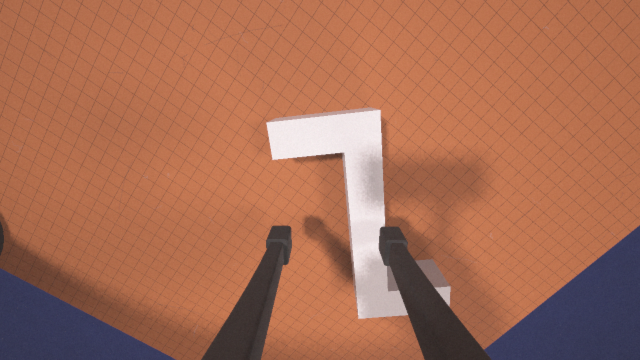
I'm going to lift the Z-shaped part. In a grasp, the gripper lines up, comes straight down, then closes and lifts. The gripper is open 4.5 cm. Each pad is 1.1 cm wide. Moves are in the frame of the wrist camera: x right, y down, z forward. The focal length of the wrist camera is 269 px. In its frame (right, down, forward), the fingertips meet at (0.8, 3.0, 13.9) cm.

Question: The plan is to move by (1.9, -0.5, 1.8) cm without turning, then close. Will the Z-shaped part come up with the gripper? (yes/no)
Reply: yes

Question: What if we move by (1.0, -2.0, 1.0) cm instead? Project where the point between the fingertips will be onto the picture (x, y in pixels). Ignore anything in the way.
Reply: (351, 197)

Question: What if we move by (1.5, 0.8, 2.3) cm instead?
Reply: (358, 241)

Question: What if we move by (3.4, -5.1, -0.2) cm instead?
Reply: (401, 138)

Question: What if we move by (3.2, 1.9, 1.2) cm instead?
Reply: (391, 266)

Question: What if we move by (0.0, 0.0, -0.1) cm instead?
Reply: (336, 238)

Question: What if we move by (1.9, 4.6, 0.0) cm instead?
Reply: (371, 326)

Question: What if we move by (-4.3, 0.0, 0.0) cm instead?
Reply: (252, 237)

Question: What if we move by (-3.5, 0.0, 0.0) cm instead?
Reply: (266, 237)
